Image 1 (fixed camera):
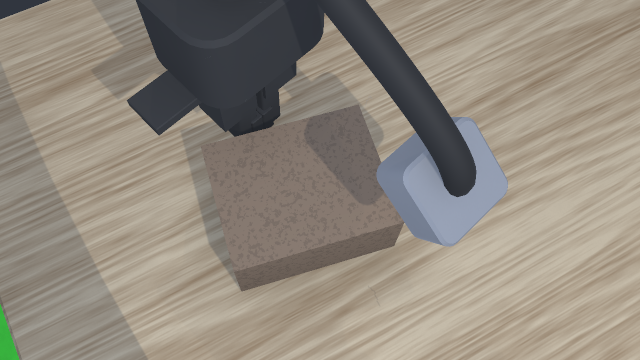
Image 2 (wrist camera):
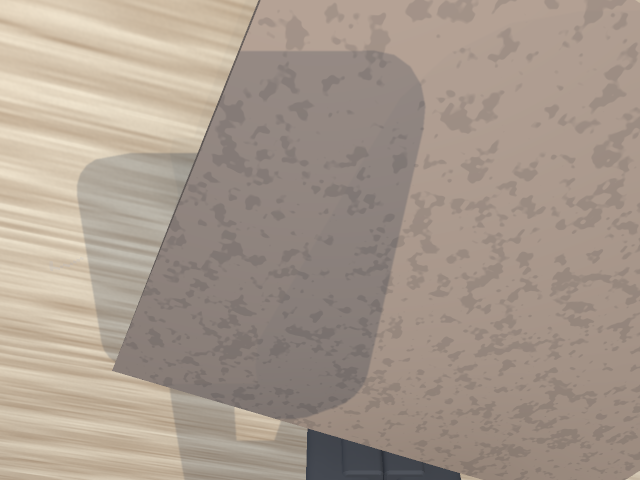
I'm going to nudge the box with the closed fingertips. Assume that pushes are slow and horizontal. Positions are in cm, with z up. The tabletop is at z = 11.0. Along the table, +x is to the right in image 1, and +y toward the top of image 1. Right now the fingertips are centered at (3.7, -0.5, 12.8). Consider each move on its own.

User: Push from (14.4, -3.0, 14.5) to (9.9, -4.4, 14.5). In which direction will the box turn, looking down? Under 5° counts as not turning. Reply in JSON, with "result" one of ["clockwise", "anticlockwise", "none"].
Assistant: {"result": "none"}

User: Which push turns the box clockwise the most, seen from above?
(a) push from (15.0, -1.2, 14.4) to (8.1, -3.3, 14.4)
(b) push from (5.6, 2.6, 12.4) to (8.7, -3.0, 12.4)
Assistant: (b)

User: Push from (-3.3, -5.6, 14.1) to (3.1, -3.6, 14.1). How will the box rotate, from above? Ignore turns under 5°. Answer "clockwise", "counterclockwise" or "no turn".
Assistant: clockwise

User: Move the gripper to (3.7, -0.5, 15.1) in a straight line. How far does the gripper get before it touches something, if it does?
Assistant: All the way

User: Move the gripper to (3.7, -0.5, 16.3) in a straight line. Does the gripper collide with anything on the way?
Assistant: No.
